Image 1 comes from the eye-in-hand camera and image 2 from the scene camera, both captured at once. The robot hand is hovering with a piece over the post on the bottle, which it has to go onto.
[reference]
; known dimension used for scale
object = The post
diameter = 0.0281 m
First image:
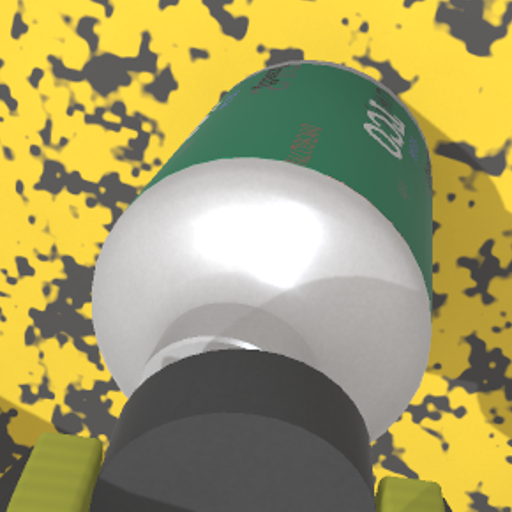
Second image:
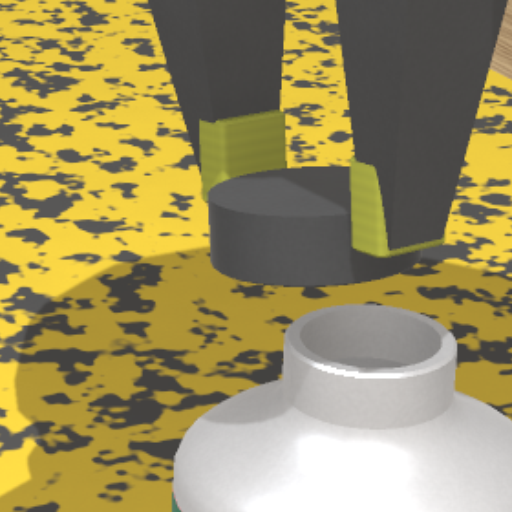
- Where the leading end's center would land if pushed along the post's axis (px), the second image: (312, 335)
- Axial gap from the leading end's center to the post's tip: 0.014 m
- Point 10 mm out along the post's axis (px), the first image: (202, 468)
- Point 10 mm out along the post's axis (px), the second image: (374, 281)
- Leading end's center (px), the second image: (316, 258)
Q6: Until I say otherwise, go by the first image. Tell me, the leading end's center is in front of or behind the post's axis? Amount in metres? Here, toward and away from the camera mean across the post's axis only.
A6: In front, 0.008 m
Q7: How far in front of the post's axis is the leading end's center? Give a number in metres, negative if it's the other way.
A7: 0.008
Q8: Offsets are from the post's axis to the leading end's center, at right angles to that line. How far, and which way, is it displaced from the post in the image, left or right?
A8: 4 mm right
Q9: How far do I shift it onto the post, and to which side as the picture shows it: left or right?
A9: 4 mm to the left
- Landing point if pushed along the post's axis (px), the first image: (264, 385)
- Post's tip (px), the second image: (371, 337)
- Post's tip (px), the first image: (221, 417)
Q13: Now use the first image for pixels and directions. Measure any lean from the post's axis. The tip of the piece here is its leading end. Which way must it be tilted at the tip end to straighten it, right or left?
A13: right
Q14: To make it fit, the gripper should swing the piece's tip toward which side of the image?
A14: Right
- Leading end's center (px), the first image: (242, 454)
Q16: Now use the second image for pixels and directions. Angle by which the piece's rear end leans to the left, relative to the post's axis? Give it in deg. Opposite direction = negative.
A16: 5
